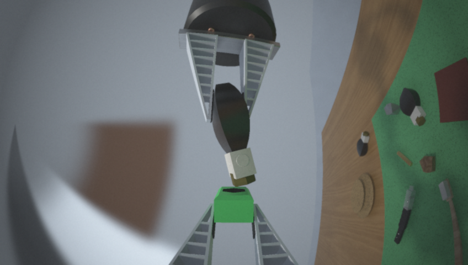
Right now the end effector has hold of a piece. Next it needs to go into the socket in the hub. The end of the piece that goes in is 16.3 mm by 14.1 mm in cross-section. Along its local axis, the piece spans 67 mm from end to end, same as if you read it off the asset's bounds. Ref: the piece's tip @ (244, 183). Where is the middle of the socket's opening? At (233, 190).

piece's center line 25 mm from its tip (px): (235, 147)
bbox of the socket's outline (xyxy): [222, 188, 245, 192]
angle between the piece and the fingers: 16°
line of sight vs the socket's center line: 79°
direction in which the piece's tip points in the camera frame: [0.25, 0.96, -0.16]
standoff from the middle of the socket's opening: 4 mm
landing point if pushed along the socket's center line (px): (244, 189)
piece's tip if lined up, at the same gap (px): (233, 184)

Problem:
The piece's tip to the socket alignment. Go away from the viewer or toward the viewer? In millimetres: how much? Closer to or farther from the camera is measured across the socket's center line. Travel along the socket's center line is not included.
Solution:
Hard to tell from this view: somewhere between 15 mm toward and 0 mm. I'd look again from closer, or from another side.

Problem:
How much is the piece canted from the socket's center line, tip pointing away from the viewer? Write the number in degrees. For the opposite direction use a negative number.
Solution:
+1

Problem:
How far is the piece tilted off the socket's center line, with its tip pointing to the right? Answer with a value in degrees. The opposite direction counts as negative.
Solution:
+14

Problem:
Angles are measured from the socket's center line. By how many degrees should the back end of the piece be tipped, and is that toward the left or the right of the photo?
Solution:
14°, toward the right.

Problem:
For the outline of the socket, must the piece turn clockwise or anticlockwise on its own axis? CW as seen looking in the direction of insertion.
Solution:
clockwise

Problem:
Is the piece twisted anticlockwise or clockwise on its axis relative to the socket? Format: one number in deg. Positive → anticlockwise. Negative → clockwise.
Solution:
+11
